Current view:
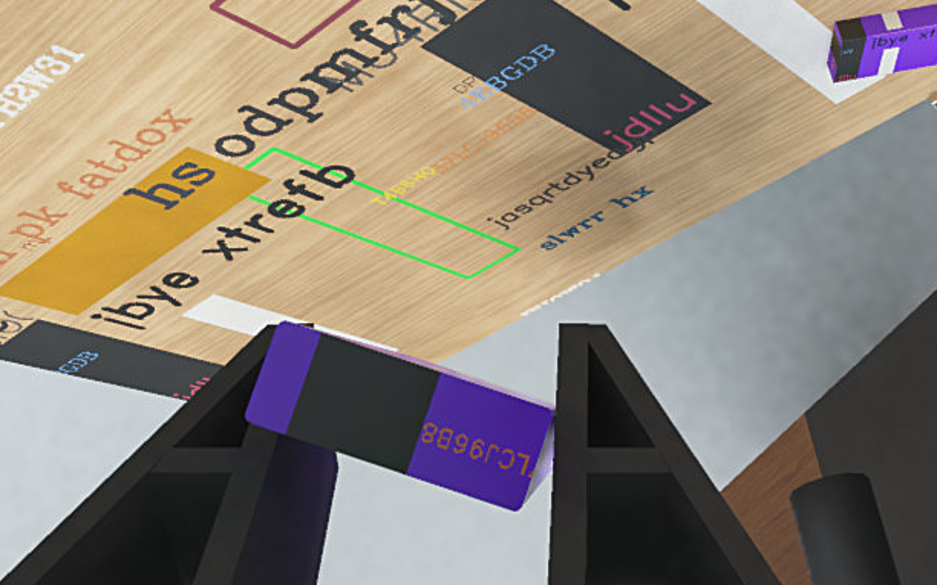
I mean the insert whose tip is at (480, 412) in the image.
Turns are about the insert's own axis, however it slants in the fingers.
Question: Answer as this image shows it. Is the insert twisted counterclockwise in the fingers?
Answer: no
